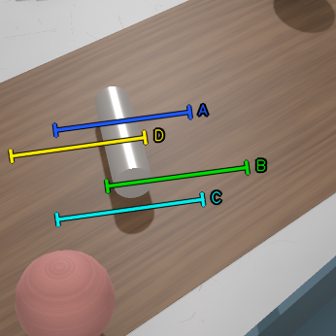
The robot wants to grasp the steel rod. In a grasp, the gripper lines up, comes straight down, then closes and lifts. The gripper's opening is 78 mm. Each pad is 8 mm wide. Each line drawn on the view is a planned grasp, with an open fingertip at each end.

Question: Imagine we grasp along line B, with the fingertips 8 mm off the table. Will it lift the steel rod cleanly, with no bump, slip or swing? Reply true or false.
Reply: false
